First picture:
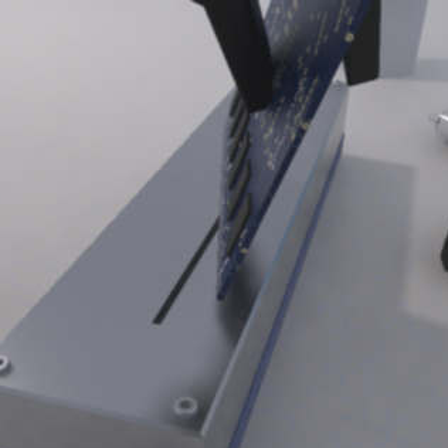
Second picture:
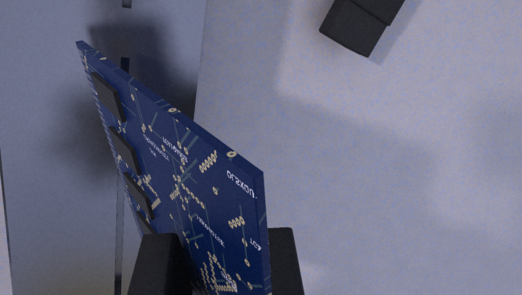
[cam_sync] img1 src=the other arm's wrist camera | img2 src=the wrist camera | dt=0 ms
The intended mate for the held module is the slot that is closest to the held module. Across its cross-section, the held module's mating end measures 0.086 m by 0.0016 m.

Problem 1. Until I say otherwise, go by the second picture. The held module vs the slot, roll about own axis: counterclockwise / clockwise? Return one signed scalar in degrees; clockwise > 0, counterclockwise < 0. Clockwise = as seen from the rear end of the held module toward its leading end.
-17
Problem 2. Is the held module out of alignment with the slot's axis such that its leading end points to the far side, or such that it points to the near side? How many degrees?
1° to the near side
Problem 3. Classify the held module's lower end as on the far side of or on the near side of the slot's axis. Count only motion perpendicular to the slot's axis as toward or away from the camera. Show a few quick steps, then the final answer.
The second picture: leading end at (125, 182), slot at (120, 192)
The first picture: leading end at (222, 199), slot at (211, 233)
Let g be the gap along the axis, d the offset away from the second picture's camera, and s the offset to the right in the second picture
s ≈ 1.2 mm
In the second picture it looks -2.9 mm out along the axis: 0.51 g + 0.86 d - 0.01 s = -2.9
In the first picture it looks 9.9 mm out along the axis: 0.86 g - 0.48 d - 0.16 s = 9.9
Solving: g = 7.4 mm, d = -7.8 mm
Answer: Near side
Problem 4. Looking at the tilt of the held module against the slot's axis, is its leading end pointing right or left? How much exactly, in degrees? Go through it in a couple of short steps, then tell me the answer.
Leading end at (125, 182)
30 mm back along its center line: (171, 240)
If it were straight, that would be at (123, 247)
The difference has a component of 48.5 px right
At about 4.41 px/mm, that's 48.5 / 4.41 = 11.0 mm
Its rear end leans asin(11.0 / 30) = 22° that way, so its leading end points left
Answer: 22° left
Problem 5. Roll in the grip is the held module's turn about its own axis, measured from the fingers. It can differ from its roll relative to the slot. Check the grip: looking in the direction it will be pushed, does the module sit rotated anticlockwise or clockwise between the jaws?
It sits rotated anticlockwise between the jaws.
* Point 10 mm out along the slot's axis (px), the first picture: (210, 202)
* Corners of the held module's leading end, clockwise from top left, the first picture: (222, 130), (227, 132), (222, 295), (215, 294)
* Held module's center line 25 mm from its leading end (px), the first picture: (254, 123)
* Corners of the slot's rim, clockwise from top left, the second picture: (120, 62), (129, 62), (121, 293), (114, 293)
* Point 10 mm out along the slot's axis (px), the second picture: (120, 210)
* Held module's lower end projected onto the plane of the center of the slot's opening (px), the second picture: (125, 171)
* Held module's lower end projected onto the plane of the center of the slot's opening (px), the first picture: (222, 221)
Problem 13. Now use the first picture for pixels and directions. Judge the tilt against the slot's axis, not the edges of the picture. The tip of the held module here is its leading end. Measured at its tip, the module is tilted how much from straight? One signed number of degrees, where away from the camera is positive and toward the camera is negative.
+8°
